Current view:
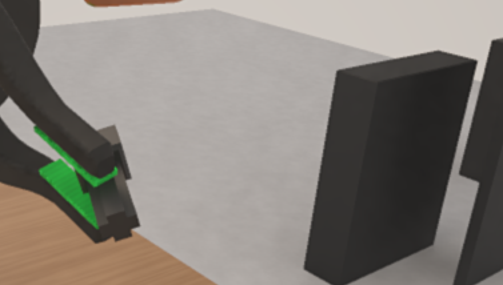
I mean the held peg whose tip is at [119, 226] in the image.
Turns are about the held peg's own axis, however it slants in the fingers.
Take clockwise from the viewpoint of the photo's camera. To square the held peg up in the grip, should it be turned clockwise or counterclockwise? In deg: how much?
11° clockwise
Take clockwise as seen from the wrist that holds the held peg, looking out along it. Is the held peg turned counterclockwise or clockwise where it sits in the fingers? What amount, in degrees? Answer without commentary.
11° clockwise
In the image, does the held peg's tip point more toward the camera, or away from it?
toward
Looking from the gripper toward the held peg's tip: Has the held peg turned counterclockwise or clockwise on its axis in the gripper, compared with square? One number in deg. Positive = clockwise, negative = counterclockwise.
11
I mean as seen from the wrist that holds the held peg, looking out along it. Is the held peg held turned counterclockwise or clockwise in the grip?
clockwise
